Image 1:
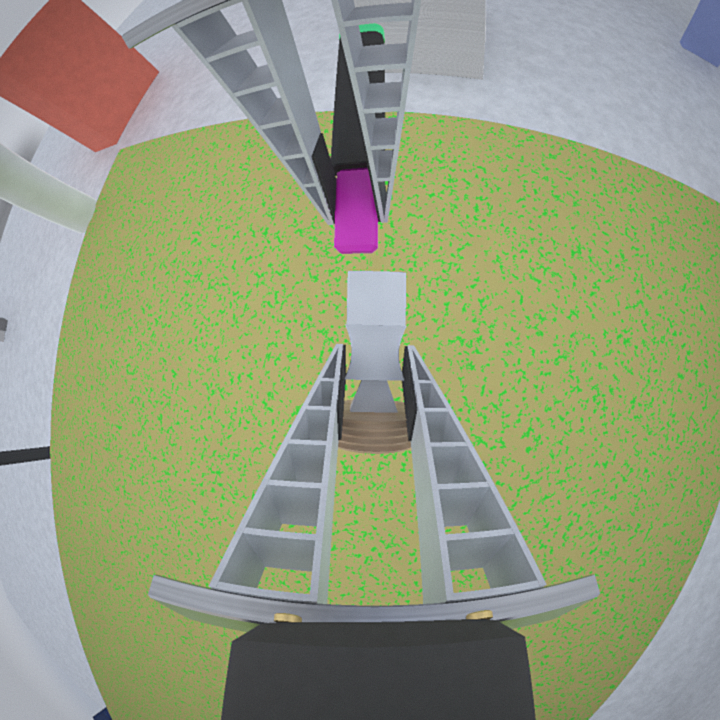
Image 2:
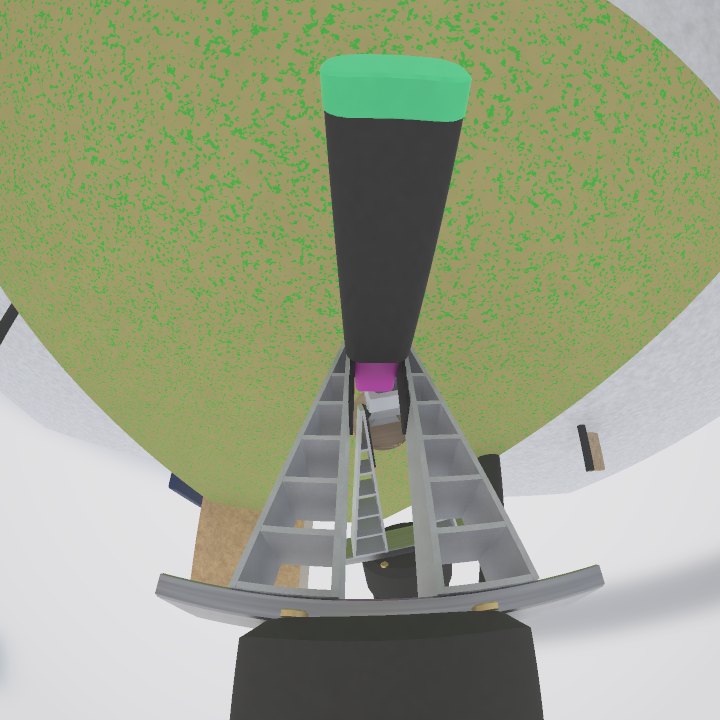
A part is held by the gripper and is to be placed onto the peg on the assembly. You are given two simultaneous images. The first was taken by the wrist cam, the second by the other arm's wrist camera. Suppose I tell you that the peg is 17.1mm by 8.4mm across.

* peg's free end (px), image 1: (355, 252)
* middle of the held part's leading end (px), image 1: (376, 274)
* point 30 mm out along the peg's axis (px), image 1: (354, 327)
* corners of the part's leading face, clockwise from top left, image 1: (347, 270), (406, 272), (402, 277), (349, 276)
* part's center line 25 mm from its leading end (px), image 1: (375, 336)
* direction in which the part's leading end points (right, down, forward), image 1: [0.02, -1.00, -0.08]
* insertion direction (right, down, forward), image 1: [0.02, -1.00, -0.08]
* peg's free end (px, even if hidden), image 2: (374, 384)
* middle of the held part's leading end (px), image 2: (389, 382)
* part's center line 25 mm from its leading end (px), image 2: (386, 400)
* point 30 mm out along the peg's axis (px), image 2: (372, 405)
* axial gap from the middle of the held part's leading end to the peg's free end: 8 mm
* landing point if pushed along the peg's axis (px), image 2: (391, 375)
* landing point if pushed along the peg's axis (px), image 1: (376, 254)
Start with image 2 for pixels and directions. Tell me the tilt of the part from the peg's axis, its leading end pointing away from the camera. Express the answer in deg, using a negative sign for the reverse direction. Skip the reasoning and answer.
0
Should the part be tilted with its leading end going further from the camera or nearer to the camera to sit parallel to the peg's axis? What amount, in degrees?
0°
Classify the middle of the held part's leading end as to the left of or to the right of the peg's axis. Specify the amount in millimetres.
7 mm right
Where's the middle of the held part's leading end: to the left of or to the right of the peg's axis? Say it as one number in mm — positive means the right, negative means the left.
7
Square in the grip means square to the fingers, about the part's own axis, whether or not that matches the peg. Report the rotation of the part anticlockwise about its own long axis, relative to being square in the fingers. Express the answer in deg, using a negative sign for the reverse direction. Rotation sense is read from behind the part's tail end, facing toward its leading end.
0
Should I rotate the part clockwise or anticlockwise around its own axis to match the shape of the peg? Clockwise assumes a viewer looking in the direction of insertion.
anticlockwise
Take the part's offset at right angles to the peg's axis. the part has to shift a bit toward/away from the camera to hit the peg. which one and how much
toward, 5 mm
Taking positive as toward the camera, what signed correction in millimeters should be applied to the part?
+5 mm
